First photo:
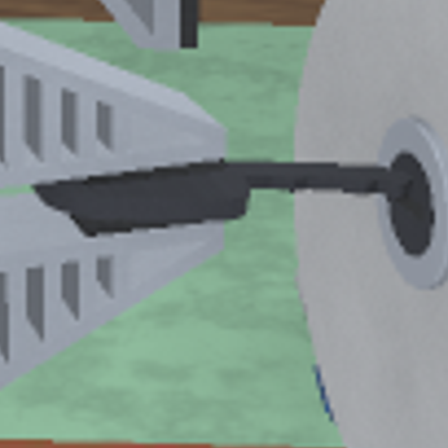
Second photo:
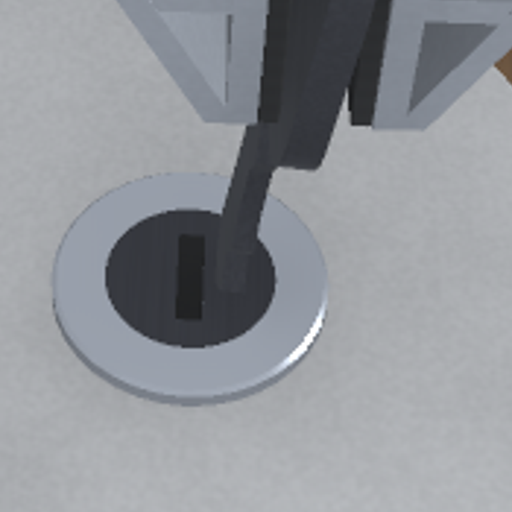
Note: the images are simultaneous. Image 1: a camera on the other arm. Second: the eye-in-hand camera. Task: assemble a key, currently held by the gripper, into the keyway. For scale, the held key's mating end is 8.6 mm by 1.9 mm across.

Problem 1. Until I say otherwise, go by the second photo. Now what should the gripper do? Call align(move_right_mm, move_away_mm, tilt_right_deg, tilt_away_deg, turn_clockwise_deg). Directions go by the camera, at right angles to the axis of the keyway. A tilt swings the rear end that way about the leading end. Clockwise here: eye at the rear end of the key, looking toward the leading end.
align(-3.1, -0.5, -7, -1, 1)
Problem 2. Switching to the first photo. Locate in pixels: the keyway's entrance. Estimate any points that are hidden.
(410, 204)
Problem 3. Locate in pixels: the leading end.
(407, 182)
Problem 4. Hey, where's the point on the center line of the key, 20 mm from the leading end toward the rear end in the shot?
(273, 178)
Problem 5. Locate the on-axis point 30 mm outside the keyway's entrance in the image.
(203, 227)
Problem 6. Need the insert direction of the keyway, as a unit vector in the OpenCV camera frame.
[0.94, -0.07, 0.33]
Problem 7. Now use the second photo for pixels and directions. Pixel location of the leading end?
(226, 272)
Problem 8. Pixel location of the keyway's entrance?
(190, 277)
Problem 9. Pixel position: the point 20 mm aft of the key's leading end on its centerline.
(271, 122)
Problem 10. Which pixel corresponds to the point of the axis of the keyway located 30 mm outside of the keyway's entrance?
(203, 39)
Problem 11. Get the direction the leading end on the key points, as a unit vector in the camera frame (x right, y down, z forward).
[-0.16, 0.65, 0.75]
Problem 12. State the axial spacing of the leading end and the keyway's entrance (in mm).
0
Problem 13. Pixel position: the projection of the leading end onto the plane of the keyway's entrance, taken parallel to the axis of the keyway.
(226, 274)
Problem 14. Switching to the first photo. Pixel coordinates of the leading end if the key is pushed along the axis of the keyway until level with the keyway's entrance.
(409, 181)
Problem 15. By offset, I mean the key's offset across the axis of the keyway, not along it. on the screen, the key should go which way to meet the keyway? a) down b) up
a
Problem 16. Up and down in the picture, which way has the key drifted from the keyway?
Up
